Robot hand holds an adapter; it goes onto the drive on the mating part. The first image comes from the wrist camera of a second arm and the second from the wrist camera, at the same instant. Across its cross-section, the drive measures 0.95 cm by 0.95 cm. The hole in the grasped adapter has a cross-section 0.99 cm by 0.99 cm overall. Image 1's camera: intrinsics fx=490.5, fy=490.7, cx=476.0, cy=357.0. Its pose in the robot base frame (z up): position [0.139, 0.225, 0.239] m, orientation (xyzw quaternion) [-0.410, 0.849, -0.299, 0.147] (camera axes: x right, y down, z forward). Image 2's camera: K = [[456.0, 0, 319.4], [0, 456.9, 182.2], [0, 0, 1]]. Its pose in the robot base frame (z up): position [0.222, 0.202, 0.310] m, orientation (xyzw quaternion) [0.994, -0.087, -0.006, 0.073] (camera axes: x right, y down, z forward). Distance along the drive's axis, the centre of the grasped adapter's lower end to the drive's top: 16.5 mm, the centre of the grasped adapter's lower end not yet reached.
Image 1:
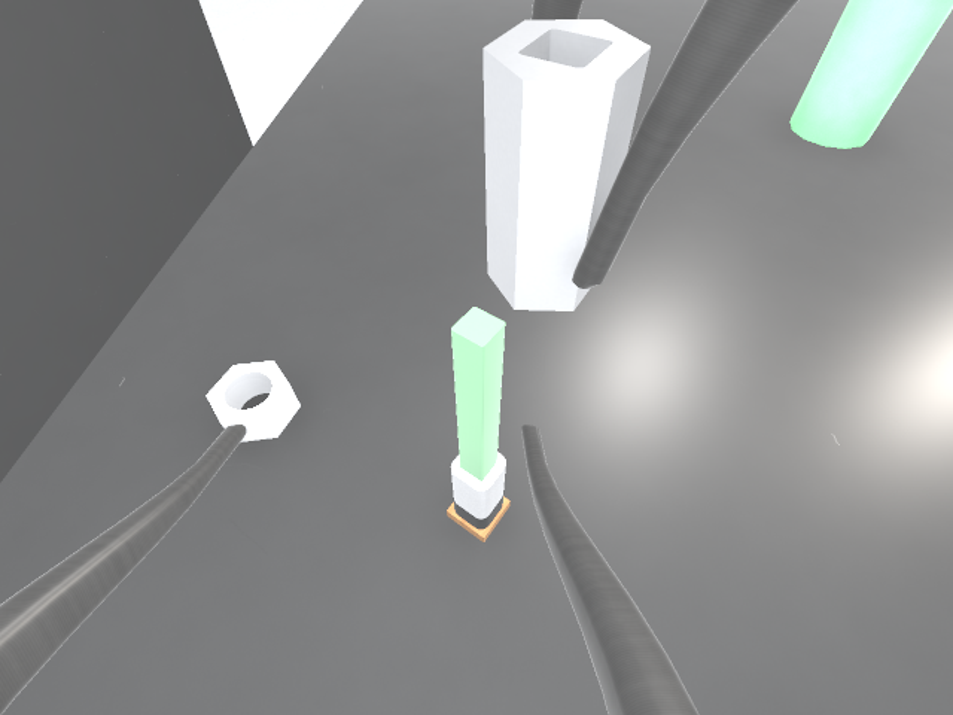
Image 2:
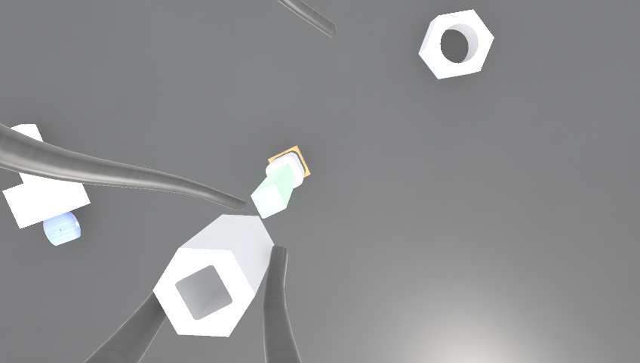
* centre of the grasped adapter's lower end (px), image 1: [542, 276]
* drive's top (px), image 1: [478, 326]
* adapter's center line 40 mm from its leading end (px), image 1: [564, 68]
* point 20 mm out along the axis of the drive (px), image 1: [478, 259]
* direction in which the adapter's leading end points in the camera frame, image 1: [0.03, 0.60, 0.80]
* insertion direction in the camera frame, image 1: [0.00, 0.63, 0.78]
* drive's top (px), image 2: [268, 201]
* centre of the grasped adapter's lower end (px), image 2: [240, 246]
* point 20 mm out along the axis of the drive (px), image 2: [261, 213]
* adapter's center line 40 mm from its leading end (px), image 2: [207, 288]
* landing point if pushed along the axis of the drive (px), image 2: [248, 232]
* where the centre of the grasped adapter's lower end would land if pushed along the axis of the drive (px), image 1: [535, 329]

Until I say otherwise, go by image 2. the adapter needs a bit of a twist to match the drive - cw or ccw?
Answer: cw

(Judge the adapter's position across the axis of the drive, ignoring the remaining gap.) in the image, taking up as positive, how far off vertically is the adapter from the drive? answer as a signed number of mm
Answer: -11.2 mm

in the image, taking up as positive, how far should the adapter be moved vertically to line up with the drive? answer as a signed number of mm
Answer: +11.2 mm

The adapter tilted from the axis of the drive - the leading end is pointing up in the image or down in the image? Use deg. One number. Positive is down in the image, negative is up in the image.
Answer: 2
